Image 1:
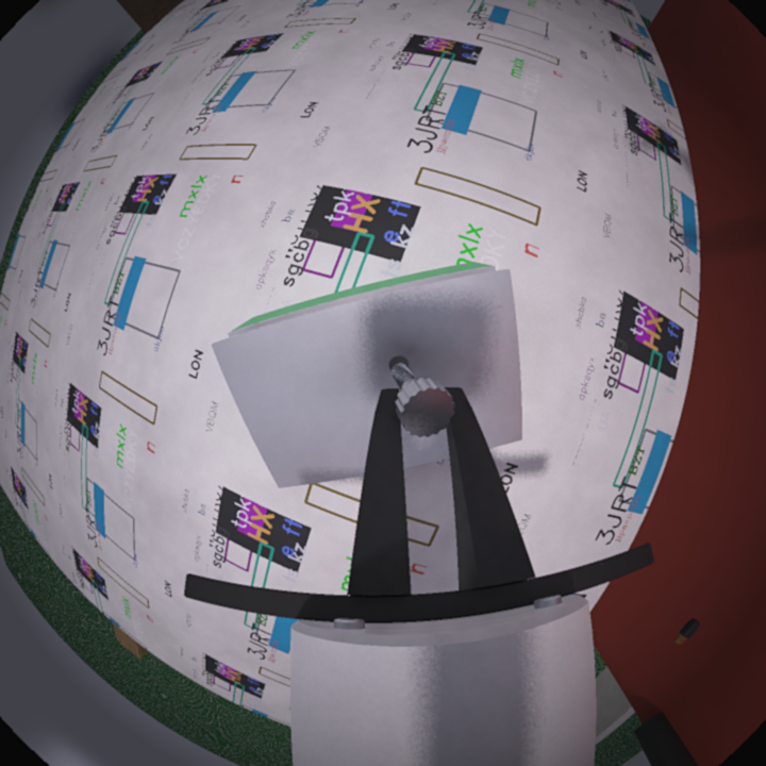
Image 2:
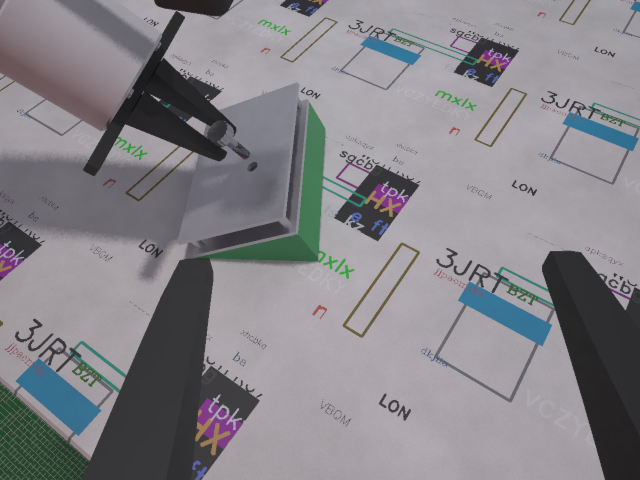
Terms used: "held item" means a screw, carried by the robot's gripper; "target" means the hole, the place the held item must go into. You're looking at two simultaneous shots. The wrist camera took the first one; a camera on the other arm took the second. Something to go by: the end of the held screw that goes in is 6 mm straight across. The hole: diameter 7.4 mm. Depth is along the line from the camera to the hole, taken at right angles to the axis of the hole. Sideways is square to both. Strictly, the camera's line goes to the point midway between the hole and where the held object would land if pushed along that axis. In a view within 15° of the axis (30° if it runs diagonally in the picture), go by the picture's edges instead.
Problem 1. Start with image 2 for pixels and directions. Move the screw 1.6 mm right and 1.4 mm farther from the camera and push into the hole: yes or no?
No. That move goes the wrong way. Tilt the screw's tail end 9 deg right and 8 deg farther from the camera, pivoting on its tip. Shift the screw 1.6 mm left and 1.4 mm farther from the camera. Then push it straight in.
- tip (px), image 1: (400, 371)
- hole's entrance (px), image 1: (398, 365)
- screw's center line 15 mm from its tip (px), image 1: (413, 391)
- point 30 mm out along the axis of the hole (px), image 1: (404, 405)
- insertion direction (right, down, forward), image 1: [-0.01, -0.40, 0.92]
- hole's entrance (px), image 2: (252, 166)
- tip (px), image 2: (246, 155)
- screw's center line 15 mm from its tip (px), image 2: (231, 142)
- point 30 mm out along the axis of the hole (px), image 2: (225, 133)
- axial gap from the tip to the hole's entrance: 10.2 mm
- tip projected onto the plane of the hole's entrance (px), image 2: (255, 166)
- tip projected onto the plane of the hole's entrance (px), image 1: (398, 360)
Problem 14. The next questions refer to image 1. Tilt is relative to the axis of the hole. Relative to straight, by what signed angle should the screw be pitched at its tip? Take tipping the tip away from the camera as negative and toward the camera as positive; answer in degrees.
-2°
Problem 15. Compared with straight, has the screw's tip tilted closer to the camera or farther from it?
Closer to the camera.
